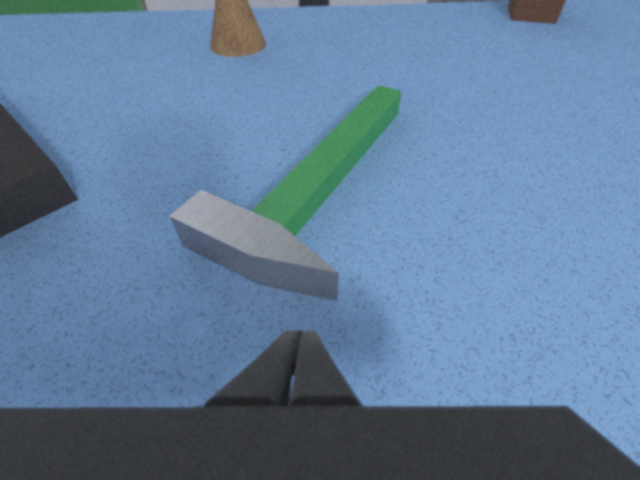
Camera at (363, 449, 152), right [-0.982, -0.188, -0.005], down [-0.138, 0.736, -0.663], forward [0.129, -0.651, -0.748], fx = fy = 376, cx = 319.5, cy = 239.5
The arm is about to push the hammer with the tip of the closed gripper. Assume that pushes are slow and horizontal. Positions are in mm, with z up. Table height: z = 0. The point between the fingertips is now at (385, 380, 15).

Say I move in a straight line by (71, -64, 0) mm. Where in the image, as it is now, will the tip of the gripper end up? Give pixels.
(198, 204)

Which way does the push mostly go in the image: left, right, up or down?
up

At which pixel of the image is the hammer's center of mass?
(257, 231)

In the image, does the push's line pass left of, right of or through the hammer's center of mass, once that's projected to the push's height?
Left of it

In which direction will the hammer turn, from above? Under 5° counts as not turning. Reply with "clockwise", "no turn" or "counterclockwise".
clockwise

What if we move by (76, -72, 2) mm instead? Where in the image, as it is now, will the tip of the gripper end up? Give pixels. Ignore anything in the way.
(193, 190)

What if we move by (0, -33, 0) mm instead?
(316, 270)
